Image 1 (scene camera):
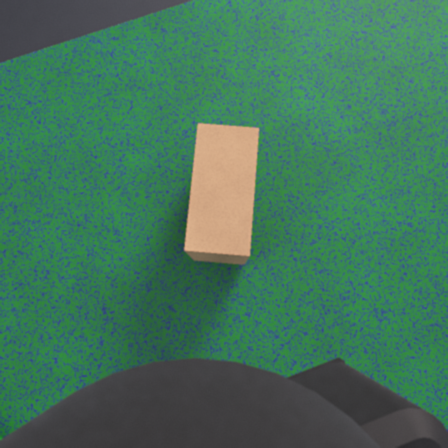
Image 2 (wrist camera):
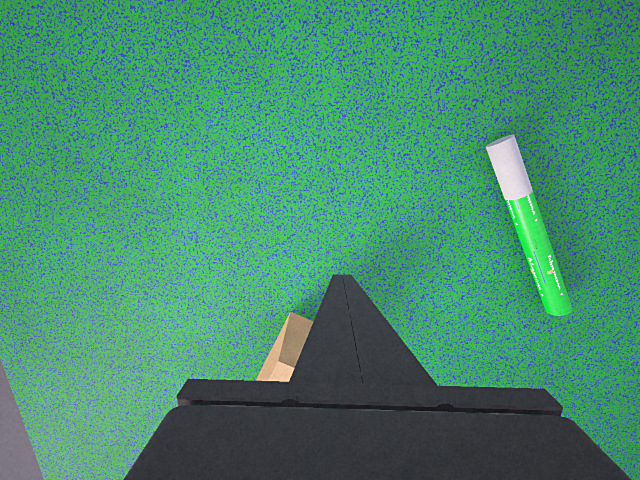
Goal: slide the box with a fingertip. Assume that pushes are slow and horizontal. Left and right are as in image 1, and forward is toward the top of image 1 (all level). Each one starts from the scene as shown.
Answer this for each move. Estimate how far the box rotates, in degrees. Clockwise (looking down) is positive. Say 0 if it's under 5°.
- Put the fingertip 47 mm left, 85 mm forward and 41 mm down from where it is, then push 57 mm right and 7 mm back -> -47
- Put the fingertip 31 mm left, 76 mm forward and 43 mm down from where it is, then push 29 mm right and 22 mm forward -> -25
